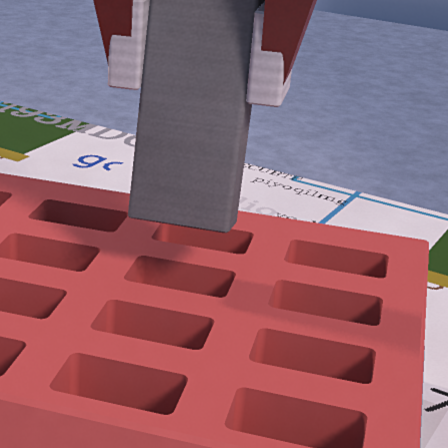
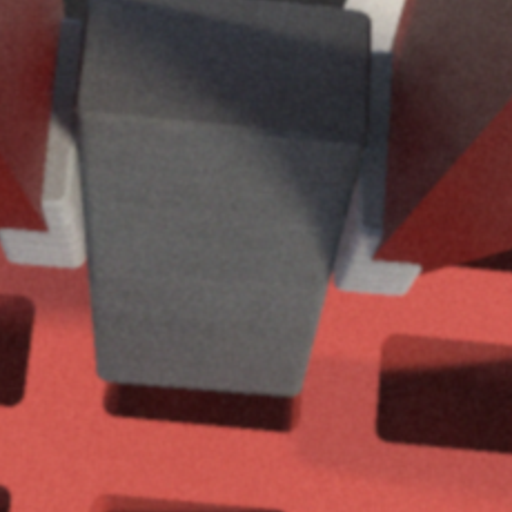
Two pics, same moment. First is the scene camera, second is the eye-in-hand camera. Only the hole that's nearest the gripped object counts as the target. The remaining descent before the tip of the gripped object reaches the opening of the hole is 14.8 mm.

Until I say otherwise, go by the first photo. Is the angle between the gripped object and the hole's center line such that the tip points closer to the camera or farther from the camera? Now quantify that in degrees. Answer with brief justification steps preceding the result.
If it were straight, the gripped object would be seen about 66° from end-on
It's seen about 78° from end-on
Its rear end leans 78 - 66 = 12° farther from the camera, so its tip points closer to the camera
=> 12° closer
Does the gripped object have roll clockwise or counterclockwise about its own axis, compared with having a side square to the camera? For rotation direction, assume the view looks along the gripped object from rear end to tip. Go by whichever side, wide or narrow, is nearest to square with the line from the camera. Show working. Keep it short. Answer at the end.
Across its tip, its midline runs from (135, 212) to (231, 228)
Square to the camera, that would run from (133, 214) to (231, 226)
So it's rolled about 11° clockwise
=> clockwise
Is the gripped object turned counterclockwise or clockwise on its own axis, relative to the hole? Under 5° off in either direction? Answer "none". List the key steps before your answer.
Across its tip, its midline runs from (135, 212) to (231, 228)
Matched to the hole, that would run from (135, 212) to (230, 228)
So it's rolled about 1° counterclockwise
=> none
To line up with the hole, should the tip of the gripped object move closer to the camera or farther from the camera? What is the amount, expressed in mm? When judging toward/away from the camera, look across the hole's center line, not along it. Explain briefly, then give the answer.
Tip at (182, 220), hole at (180, 275)
Gap along the axis ≈ 14.8 mm
Pushed straight in, it lands at (178, 273)
Its miss has a component of 2.2 px farther from the camera
Scale that way ≈ 1.82 px/mm
Offset = 2.2 / 1.82 = 1.2 mm
=> 1.2 mm closer
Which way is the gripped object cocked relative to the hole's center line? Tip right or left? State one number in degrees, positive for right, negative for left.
-2
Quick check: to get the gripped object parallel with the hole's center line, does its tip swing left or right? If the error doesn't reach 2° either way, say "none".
right
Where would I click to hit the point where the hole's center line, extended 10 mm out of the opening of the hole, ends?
(182, 240)
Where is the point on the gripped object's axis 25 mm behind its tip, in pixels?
(194, 119)
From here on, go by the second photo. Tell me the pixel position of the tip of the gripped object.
(203, 337)
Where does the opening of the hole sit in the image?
(205, 369)
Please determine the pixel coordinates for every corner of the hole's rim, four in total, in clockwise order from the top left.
(113, 304), (307, 324), (298, 434), (100, 415)
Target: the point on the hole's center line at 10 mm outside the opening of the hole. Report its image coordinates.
(207, 354)
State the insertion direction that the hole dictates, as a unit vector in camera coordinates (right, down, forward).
[-0.09, 0.20, 0.97]
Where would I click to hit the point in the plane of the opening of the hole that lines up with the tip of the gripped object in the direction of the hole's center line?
(201, 361)
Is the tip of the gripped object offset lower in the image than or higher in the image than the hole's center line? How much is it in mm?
1.1 mm higher
